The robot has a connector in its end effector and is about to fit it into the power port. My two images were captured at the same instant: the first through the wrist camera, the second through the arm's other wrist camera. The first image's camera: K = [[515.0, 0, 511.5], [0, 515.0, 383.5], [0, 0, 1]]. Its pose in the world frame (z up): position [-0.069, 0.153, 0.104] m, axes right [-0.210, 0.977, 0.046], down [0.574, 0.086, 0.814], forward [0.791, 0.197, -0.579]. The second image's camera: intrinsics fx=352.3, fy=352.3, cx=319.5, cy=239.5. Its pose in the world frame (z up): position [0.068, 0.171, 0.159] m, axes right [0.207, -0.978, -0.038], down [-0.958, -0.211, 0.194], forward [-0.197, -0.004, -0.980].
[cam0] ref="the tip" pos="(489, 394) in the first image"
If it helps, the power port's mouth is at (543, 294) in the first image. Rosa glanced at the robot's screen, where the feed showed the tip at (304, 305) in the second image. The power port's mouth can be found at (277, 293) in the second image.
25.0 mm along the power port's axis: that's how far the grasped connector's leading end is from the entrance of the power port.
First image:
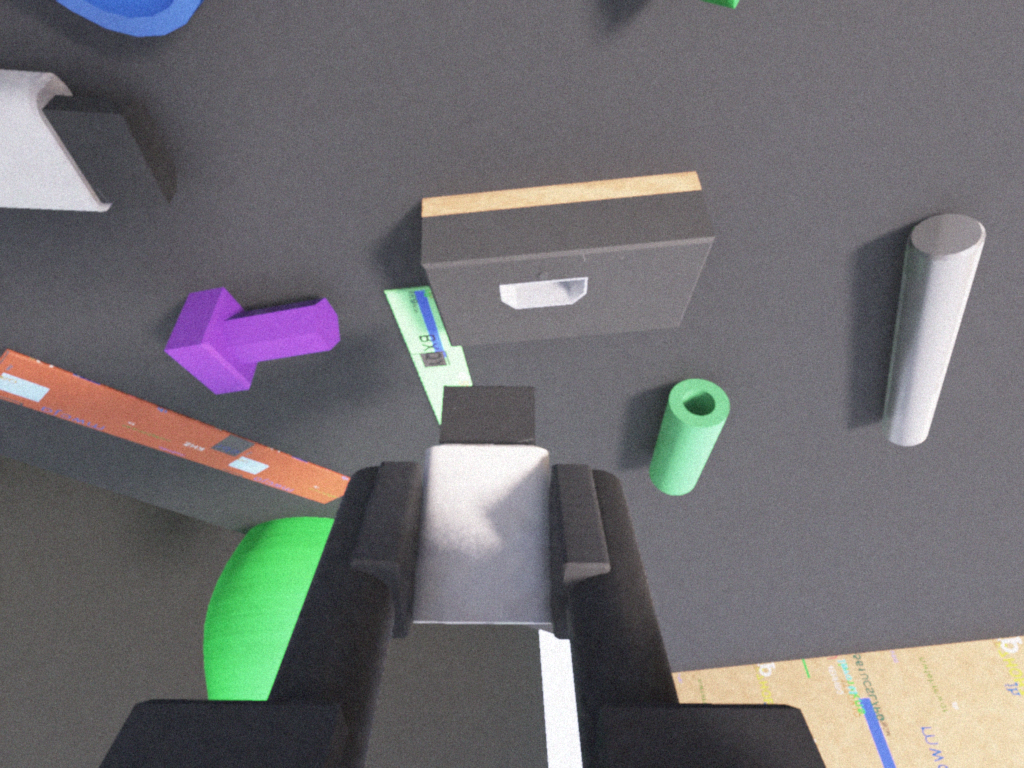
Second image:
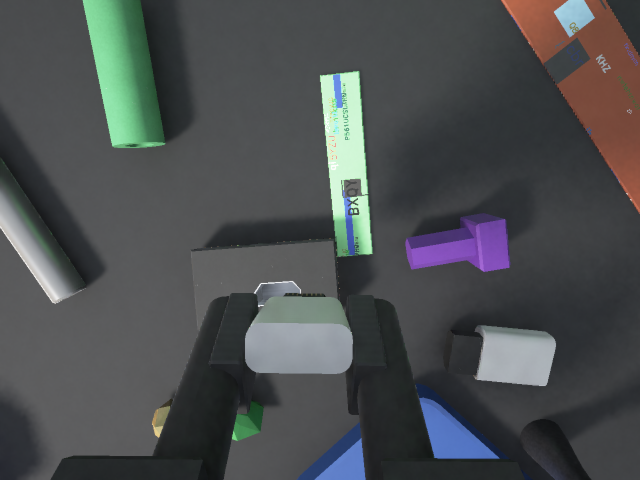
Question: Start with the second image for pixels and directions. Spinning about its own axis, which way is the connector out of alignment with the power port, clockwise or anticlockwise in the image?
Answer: It's out clockwise.

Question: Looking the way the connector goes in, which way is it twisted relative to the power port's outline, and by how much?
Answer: Clockwise, 5°

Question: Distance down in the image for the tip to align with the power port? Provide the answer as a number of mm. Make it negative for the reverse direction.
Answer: 0.6

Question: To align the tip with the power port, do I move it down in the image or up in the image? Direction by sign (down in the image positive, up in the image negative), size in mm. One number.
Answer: 0.6

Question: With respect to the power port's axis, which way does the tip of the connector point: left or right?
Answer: Left

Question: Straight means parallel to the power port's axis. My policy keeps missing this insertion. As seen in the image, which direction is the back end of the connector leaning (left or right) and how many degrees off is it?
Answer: Right, 4 degrees
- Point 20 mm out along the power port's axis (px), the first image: (551, 369)
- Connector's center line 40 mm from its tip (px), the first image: (483, 596)
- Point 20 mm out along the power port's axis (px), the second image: (268, 303)
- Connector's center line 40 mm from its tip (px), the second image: (299, 342)
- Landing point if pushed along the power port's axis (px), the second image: (310, 292)
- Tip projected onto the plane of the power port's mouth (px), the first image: (485, 298)

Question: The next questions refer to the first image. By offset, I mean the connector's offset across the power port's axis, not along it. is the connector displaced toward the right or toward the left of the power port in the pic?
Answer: toward the left

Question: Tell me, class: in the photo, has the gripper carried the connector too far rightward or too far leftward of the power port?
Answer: It has carried it too far leftward.
